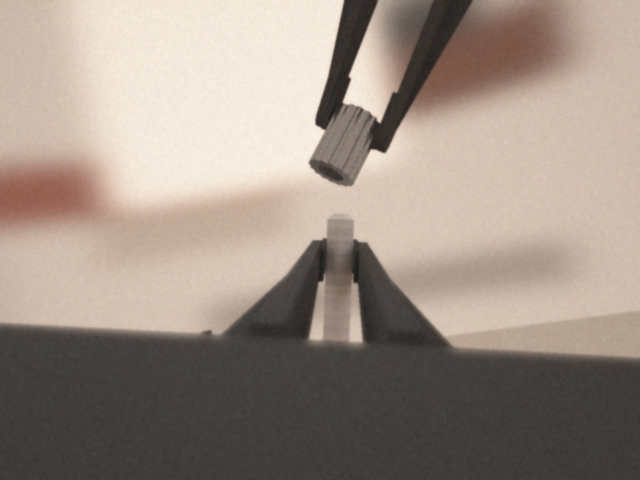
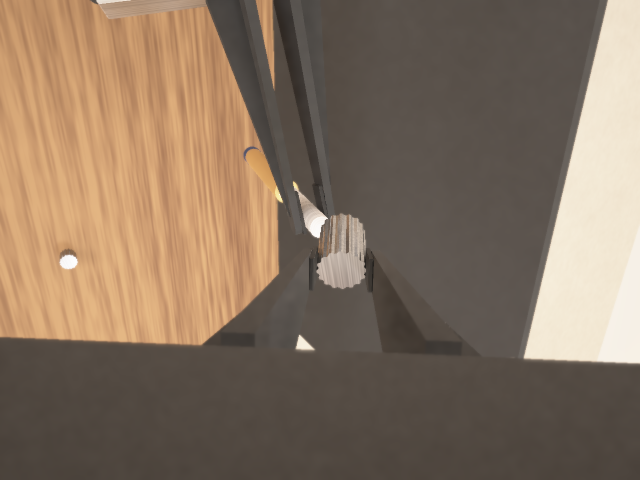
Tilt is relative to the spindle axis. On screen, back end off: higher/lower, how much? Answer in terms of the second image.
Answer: Lower, 15°

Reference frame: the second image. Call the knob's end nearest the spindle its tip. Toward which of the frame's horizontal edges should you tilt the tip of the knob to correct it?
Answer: Toward the bottom edge

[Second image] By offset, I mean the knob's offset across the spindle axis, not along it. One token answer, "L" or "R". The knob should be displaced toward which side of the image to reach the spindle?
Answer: L

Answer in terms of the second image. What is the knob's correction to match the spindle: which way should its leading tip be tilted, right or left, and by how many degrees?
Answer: Left, 21 degrees

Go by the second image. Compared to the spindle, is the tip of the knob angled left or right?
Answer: Right.

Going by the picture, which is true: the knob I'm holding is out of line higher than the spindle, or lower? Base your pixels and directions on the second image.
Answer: higher

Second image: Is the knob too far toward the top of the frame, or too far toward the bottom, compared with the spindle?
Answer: Too far toward the top
